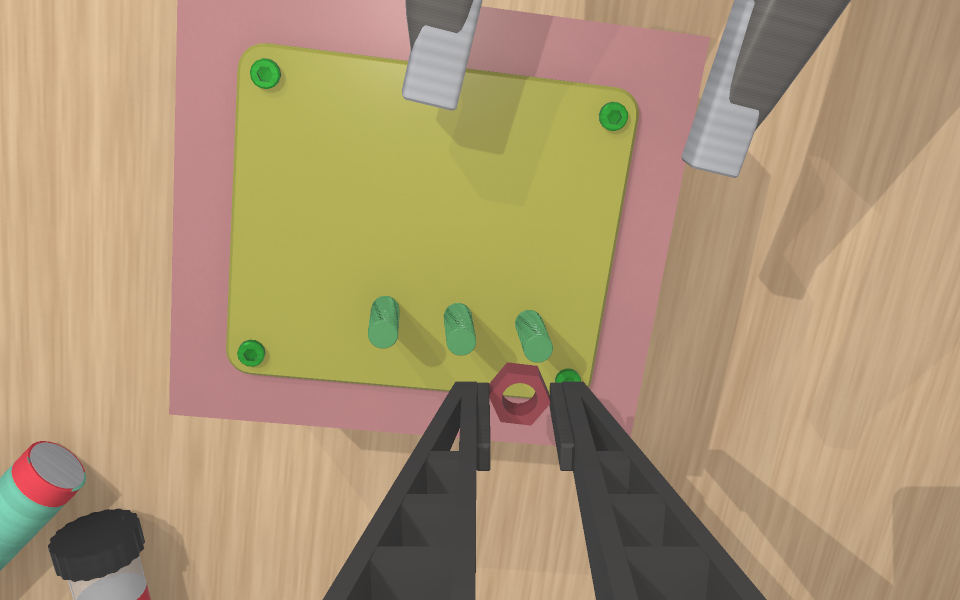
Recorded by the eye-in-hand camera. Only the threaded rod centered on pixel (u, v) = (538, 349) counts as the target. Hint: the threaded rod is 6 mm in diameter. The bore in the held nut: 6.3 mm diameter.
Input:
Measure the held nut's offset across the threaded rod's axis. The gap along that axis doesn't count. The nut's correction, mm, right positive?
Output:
6 mm
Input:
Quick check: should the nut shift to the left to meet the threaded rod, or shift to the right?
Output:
It should shift to the right.
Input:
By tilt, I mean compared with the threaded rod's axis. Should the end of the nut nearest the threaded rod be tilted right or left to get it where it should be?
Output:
left
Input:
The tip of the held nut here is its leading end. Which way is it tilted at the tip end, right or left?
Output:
right
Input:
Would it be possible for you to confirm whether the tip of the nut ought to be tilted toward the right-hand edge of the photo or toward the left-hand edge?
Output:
It ought to be tilted toward the left-hand edge.
